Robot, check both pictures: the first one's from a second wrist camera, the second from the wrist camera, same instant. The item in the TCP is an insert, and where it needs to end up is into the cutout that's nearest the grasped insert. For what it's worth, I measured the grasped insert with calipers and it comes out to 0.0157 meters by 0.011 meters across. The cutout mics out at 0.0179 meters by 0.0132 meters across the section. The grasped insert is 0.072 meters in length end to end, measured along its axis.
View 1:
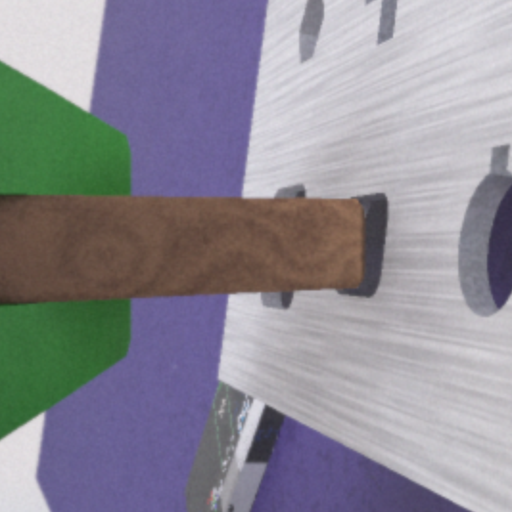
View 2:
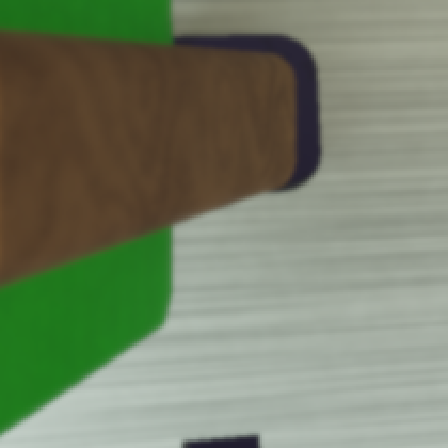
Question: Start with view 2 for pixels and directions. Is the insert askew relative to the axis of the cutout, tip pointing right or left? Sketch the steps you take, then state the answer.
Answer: Tip at (191, 122)
30 mm back along its center line: (83, 133)
If it were straight, that would be at (111, 197)
The difference has a component of 24.2 px left
At about 17.79 px/mm, that's 24.2 / 17.79 = 1.4 mm
Its tail end leans asin(1.4 / 30) = 3° that way, so its tip points right
Final answer: Right

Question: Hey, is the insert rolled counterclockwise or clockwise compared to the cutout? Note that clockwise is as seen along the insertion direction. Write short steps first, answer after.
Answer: Across its tip, its midline runs from (191, 62) to (191, 182)
Matched to the cutout, that would run from (189, 62) to (193, 182)
So it's rolled about 2° clockwise
Final answer: Clockwise

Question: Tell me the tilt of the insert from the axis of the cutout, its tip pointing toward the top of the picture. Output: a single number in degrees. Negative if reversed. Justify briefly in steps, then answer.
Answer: Tip at (191, 122)
30 mm back along its center line: (83, 133)
If it were straight, that would be at (111, 197)
The difference has a component of 64.5 px toward the top of the picture
At about 15.8 px/mm, that's 64.5 / 15.8 = 4.1 mm
Its tail end leans asin(4.1 / 30) = 8° that way, so its tip points toward the bottom of the picture
Final answer: -8
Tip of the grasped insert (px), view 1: (343, 242)
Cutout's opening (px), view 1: (360, 245)
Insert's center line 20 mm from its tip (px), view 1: (175, 245)
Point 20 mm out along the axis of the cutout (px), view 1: (195, 225)
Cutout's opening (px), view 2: (201, 116)
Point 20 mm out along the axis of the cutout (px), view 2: (155, 160)
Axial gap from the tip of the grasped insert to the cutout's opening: 2.4 mm
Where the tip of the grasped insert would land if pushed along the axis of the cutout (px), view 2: (196, 117)
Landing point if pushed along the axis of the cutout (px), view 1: (361, 244)
